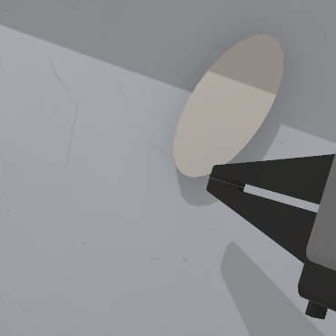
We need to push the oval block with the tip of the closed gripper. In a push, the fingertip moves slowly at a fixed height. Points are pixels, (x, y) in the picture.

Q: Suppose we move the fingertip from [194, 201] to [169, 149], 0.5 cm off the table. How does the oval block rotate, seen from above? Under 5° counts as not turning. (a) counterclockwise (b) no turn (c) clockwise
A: c
